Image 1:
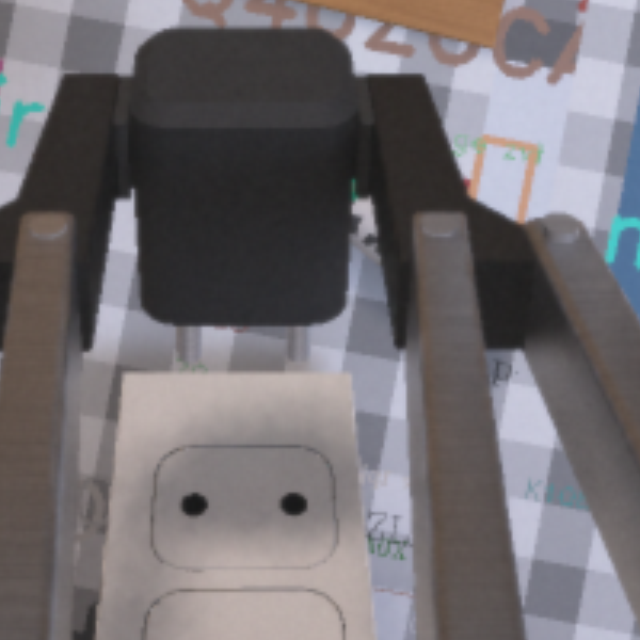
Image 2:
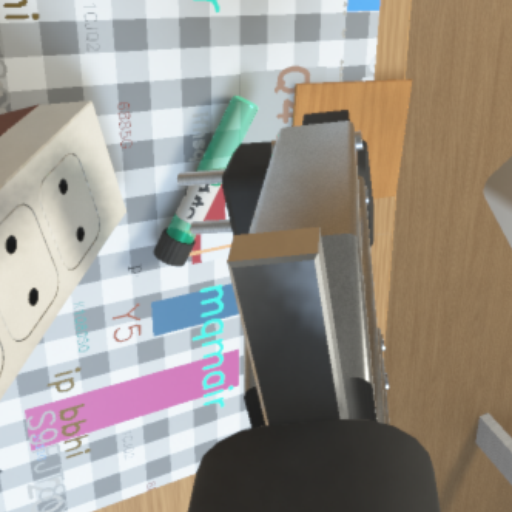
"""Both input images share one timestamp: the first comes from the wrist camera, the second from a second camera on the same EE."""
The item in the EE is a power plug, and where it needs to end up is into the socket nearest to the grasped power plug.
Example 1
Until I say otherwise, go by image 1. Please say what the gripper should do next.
It's lined up and straight, so slide it straight in.
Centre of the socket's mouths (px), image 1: [243, 504]
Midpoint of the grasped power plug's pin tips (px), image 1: [243, 355]
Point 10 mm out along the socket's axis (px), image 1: [243, 468]
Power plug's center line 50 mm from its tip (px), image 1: [243, 122]
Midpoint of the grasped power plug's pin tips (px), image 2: [185, 204]
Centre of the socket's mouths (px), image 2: [72, 210]
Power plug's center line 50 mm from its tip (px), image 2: [335, 195]
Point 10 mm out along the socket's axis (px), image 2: [100, 208]
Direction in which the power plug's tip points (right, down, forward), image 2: [-0.99, 0.07, 0.11]
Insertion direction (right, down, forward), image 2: [-0.99, 0.07, 0.10]
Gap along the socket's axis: 39.7 mm
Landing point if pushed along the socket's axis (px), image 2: [71, 211]
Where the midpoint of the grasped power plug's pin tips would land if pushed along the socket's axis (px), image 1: [244, 506]
